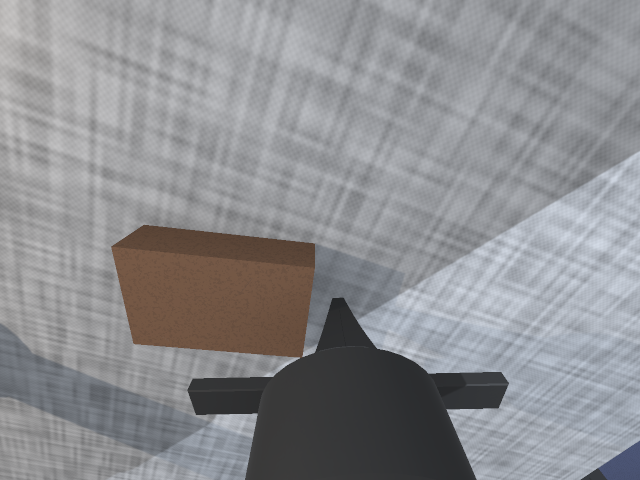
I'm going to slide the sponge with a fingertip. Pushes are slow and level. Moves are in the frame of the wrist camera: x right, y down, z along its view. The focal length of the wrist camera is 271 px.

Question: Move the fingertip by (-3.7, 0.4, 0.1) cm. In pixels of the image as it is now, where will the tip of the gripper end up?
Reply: (276, 311)

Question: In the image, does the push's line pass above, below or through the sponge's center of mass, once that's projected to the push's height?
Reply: Below it

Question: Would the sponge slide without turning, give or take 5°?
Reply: No.

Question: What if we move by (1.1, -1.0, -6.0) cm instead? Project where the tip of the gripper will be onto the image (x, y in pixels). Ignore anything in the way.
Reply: (377, 318)

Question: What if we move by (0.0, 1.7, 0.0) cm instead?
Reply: (337, 334)
